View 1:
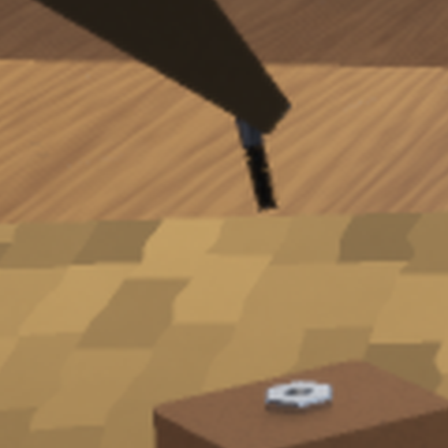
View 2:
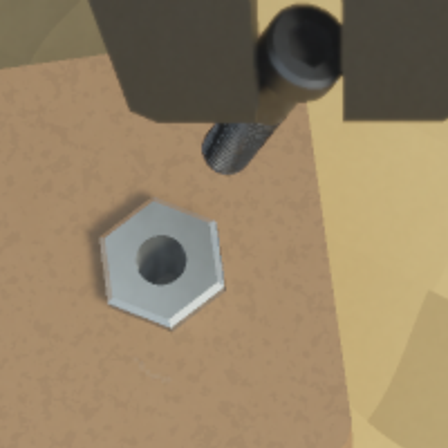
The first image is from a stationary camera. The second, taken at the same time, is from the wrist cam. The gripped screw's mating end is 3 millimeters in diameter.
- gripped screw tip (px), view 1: [268, 209]
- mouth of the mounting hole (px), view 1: [298, 391]
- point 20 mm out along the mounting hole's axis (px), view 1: [288, 234]
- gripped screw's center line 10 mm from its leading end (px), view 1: [249, 130]
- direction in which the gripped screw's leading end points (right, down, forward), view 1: [0.24, 0.97, -0.09]
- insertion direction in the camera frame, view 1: [0.05, 0.98, 0.21]
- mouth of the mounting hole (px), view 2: [161, 260]
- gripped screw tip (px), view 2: [224, 152]
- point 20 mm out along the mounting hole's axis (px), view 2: [129, 167]
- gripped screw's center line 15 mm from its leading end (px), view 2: [305, 50]
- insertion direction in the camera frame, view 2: [0.02, 0.09, 1.00]
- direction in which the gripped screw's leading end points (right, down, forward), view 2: [-0.32, 0.14, 0.94]
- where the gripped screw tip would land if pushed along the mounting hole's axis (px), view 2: [246, 255]
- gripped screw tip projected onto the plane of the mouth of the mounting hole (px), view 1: [279, 380]
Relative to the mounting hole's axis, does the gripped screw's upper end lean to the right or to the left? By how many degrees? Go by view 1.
left, 9.7 deg
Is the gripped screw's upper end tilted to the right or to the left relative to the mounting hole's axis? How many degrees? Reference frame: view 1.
left, 9.7 deg
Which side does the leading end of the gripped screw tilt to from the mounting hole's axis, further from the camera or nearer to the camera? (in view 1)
nearer
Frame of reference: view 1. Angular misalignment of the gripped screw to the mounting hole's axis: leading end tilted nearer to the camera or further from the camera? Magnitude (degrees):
nearer, 18.0 deg
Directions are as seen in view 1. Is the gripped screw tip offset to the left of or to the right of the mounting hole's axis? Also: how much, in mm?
left, 2 mm
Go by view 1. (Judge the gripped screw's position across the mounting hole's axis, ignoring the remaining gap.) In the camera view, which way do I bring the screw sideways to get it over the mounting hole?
To the right
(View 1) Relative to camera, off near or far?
Far
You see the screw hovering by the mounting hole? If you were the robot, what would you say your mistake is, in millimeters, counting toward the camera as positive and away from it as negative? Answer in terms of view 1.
-5 mm
